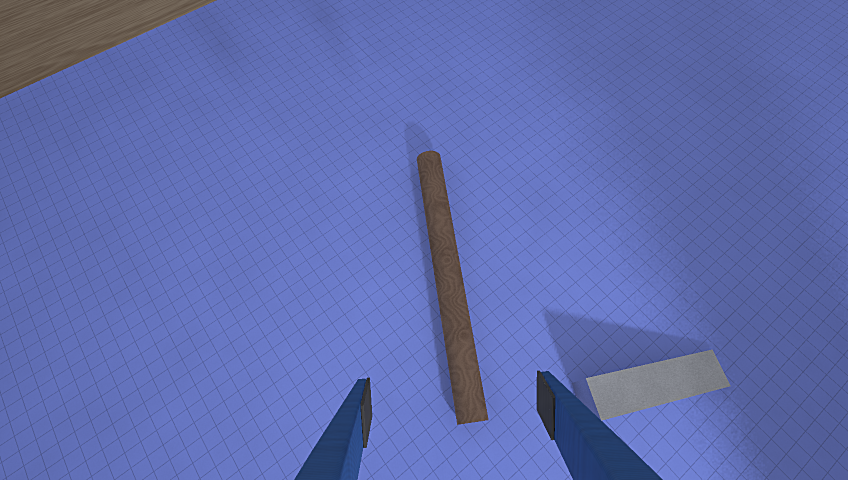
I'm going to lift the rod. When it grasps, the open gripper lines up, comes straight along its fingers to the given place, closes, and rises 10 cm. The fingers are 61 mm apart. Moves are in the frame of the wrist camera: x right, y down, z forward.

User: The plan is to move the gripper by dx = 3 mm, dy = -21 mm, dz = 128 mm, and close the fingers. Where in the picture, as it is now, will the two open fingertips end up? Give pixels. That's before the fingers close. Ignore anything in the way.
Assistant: (399, 293) and (489, 290)

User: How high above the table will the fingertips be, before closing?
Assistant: 12 mm

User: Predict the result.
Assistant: It's held firmly, and lifts cleanly.

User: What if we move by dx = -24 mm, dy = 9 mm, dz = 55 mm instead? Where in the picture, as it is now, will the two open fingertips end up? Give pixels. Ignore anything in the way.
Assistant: (338, 373) and (459, 368)

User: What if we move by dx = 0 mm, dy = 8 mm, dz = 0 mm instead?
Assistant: (371, 419) and (536, 412)

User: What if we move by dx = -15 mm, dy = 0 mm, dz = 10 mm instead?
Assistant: (337, 387) and (492, 380)
